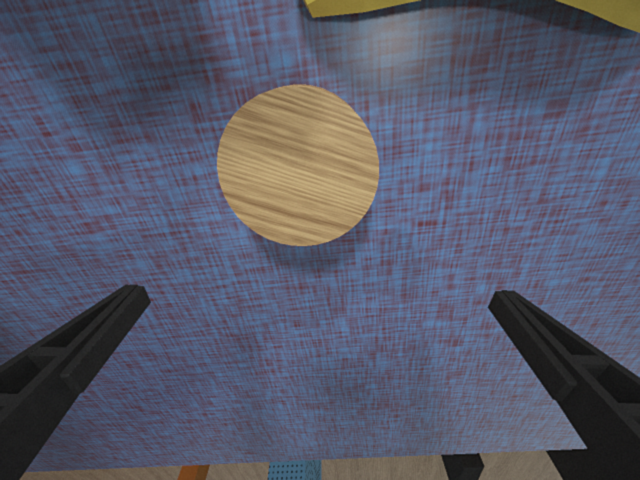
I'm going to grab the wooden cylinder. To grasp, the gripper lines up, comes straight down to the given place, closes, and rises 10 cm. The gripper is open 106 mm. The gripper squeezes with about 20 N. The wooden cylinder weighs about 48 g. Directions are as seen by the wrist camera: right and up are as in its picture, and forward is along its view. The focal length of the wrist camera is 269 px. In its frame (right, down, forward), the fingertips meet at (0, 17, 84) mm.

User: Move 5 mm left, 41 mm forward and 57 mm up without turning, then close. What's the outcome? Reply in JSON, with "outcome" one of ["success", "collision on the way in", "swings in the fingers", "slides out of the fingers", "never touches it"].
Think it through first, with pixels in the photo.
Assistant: Open fingertips: (194, 151) and (424, 155)
Their height above the table: 4 mm
Way in: clear.
The fingers overlap it by 20 mm from their tips.
Width at the pads: 64 mm
Once gripped, the pads press on it about 5° from head-on.
Weight: about 48 g
Center of mass: (300, 169), 5 mm horizontally from the middle of where it's gripped
The pads can hold that.
Answer: {"outcome": "success"}
